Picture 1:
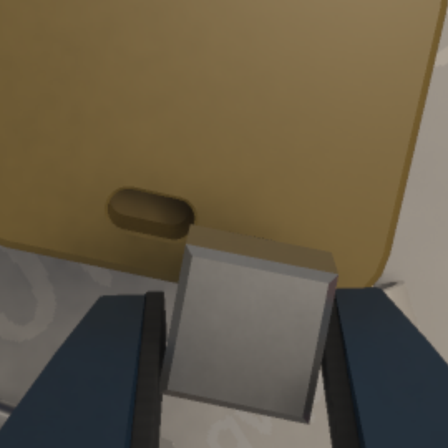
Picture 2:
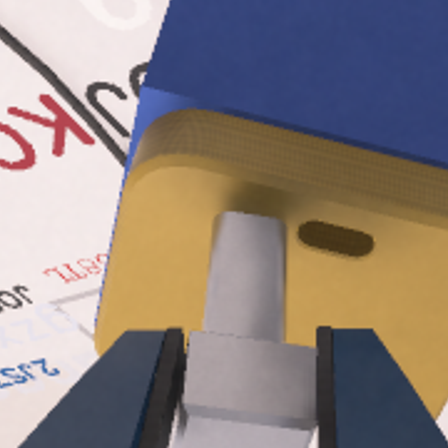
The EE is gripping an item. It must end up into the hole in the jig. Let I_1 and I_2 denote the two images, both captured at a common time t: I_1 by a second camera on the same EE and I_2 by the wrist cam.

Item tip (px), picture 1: [247, 253]
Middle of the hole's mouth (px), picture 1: [151, 214]
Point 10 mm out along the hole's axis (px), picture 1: [152, 229]
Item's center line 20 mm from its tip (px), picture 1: [247, 287]
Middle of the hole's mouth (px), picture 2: [336, 241]
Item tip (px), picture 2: [249, 226]
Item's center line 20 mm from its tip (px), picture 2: [245, 321]
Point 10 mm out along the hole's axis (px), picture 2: [332, 284]
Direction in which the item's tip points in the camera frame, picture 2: [0.00, -0.58, 0.81]
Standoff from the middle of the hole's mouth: 3.6 mm
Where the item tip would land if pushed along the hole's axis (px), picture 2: [252, 211]
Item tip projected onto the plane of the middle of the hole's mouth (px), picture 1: [245, 248]

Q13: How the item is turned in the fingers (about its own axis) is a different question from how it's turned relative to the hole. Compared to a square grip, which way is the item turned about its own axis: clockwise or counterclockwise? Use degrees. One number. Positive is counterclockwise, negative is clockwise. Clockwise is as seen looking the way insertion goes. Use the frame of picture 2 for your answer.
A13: -13.1

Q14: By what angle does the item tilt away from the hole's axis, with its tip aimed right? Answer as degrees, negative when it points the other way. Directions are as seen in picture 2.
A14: -5.3

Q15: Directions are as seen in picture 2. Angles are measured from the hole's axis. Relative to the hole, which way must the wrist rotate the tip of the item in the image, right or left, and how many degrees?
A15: Right, 5.3 degrees

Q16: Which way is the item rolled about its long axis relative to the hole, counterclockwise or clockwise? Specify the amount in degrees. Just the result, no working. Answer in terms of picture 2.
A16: 1.8 deg counterclockwise

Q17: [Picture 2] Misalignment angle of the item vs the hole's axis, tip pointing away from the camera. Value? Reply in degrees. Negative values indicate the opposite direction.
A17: -0.4

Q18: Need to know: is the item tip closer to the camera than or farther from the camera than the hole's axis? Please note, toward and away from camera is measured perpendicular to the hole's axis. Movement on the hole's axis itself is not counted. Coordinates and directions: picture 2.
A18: Closer

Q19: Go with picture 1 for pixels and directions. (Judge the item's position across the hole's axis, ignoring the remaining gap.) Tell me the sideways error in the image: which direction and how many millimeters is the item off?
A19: Right, 14.1 mm
